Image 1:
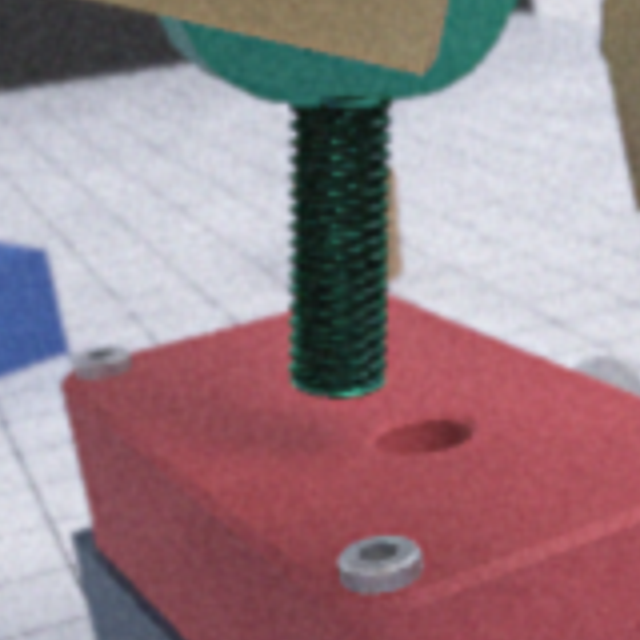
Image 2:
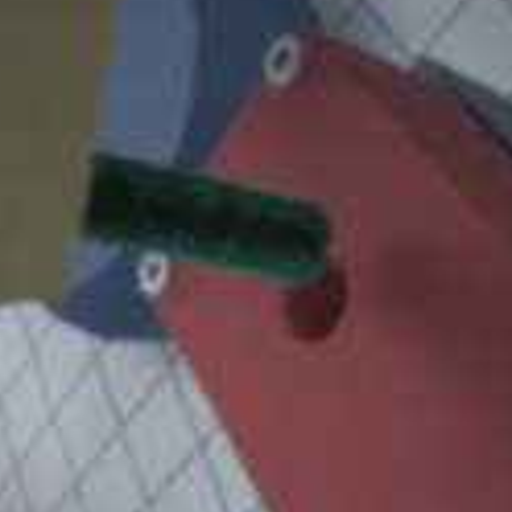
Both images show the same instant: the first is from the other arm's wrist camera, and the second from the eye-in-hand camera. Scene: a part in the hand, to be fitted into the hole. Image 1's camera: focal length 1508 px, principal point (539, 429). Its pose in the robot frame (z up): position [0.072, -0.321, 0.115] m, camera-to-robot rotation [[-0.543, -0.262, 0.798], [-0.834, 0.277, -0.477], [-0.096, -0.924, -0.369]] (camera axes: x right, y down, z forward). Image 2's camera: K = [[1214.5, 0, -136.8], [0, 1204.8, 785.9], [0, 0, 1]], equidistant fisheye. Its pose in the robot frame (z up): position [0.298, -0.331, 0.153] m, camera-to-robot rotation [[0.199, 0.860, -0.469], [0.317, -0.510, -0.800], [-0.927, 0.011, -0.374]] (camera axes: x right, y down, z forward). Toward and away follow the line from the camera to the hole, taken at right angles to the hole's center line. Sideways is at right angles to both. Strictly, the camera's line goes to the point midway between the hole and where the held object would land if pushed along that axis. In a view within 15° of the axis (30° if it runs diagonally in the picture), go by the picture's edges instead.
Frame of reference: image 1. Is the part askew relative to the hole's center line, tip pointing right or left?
left
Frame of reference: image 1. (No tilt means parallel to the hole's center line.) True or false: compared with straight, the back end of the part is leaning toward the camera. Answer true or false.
true
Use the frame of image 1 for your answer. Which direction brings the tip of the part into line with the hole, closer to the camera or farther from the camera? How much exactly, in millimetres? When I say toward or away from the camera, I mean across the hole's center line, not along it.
farther, 1.4 mm
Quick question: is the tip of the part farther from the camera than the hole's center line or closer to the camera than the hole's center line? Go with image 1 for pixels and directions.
closer
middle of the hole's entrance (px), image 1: (422, 432)
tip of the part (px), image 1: (337, 382)
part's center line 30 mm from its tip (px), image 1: (341, 78)
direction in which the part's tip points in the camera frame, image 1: [-0.06, 0.92, 0.39]
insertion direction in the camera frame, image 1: [0.10, 0.92, 0.37]
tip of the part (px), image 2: (308, 243)
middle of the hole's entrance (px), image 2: (313, 297)
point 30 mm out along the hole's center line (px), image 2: (93, 239)
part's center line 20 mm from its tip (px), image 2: (141, 206)
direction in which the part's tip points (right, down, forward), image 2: [0.97, 0.01, 0.22]
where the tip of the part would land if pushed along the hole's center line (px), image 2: (356, 258)
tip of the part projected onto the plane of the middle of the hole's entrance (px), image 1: (348, 448)
